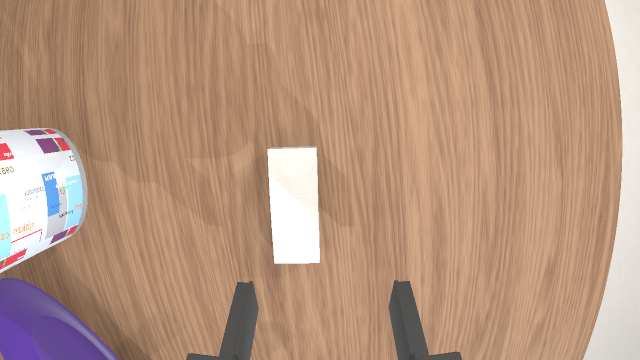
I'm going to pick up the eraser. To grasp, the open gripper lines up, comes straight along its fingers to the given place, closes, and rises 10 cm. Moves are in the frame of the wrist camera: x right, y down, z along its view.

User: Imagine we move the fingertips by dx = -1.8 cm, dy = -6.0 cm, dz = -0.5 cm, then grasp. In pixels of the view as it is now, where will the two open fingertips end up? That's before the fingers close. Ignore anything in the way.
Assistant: [208, 155] and [351, 152]

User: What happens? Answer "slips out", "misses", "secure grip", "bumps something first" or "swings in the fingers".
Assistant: misses
